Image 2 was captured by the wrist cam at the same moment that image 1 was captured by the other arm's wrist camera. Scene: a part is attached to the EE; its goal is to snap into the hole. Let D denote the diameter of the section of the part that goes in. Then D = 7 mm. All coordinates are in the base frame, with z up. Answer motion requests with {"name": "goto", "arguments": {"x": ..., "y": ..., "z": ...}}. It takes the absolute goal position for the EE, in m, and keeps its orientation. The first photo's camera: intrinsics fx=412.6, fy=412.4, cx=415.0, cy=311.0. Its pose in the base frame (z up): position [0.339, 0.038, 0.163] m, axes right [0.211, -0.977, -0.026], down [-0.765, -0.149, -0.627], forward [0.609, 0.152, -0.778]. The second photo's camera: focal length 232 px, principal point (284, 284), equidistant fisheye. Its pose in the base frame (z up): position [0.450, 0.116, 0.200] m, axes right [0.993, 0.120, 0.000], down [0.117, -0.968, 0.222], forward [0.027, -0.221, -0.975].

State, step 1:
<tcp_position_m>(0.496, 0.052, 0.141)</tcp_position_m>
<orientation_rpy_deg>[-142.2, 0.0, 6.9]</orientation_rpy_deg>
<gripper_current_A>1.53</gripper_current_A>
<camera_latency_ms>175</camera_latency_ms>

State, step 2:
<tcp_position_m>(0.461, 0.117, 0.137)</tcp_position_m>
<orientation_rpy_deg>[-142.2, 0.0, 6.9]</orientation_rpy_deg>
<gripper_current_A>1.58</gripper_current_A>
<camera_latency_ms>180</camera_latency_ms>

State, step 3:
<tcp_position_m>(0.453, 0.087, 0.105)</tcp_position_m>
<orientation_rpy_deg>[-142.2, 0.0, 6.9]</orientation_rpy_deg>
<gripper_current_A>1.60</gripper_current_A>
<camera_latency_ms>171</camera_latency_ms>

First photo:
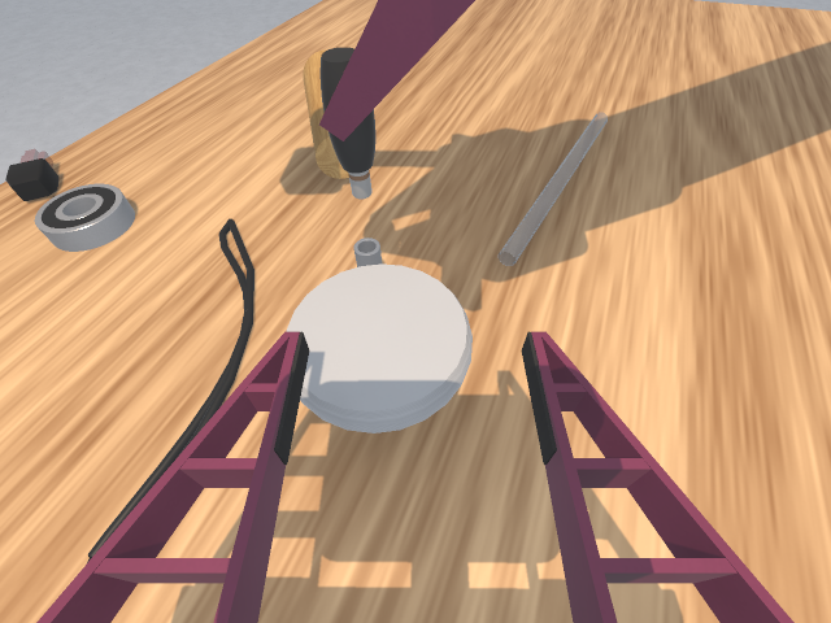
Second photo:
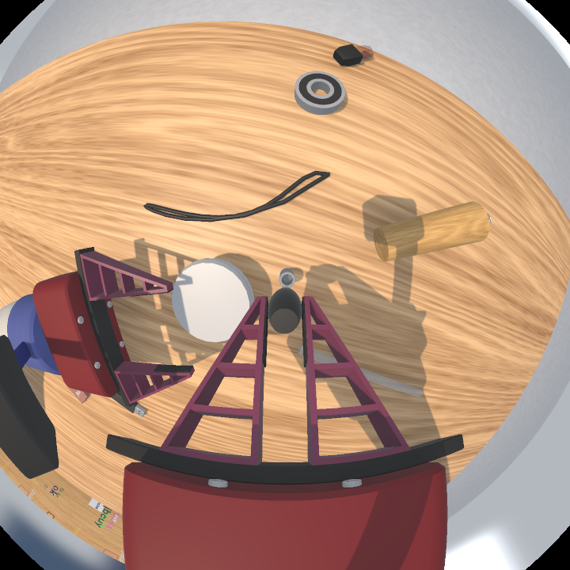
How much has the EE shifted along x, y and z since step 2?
(-0.008, -0.030, -0.032)
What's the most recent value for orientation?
[-142.2, 0.0, 6.9]
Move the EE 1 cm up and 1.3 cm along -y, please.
{"name": "goto", "arguments": {"x": 0.453, "y": 0.074, "z": 0.115}}
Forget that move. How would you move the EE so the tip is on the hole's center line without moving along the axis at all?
{"name": "goto", "arguments": {"x": 0.454, "y": 0.089, "z": 0.105}}
